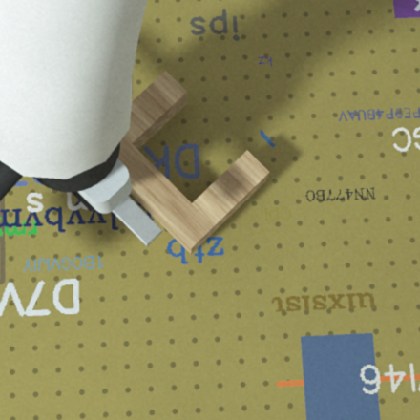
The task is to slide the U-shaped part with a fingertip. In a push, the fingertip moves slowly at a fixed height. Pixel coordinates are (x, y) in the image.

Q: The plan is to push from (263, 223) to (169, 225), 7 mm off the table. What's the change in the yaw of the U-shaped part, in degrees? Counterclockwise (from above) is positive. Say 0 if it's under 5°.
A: -21
